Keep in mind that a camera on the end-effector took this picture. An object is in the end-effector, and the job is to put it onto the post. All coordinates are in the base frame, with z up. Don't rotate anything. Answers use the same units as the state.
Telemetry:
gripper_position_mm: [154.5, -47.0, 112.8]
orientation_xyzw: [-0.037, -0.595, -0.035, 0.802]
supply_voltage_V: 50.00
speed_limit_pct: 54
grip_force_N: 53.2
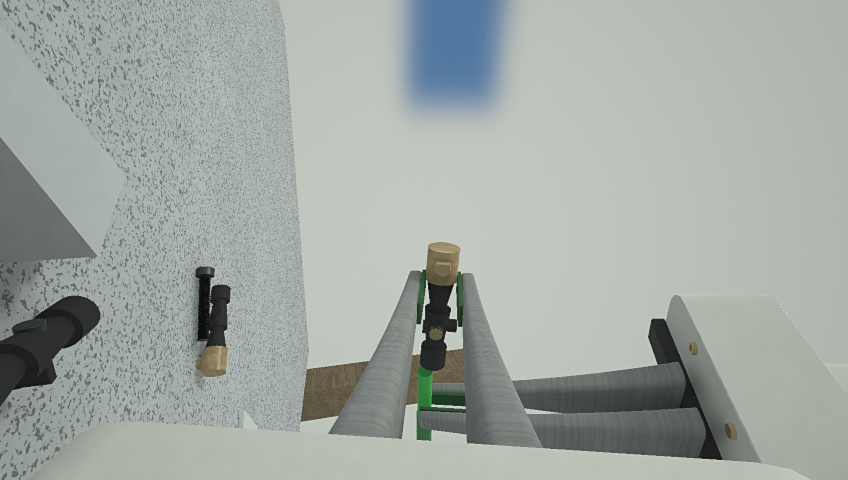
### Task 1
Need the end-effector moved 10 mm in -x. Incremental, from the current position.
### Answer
[-10.0, 0.0, 0.0]
